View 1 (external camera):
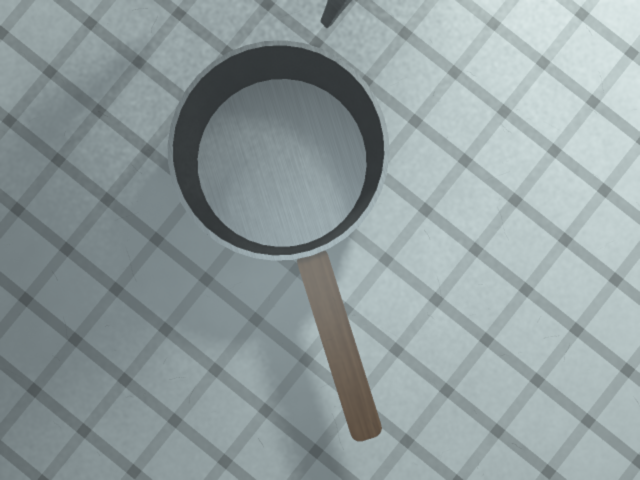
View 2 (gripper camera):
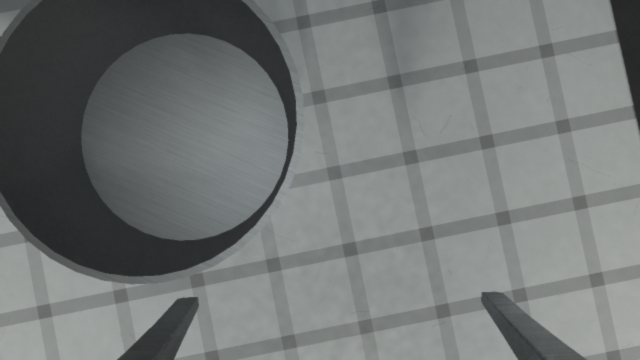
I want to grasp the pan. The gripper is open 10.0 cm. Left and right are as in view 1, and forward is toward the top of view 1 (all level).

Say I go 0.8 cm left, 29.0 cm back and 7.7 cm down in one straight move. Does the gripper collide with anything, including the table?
Yes.
